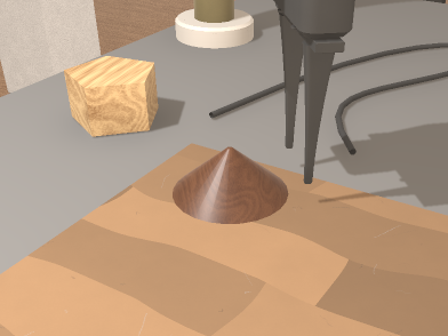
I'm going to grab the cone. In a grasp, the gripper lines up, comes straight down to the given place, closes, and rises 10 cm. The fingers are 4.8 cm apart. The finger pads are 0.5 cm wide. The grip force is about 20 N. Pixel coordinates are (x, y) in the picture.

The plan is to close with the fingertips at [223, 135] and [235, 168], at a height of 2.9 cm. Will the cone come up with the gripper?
No.
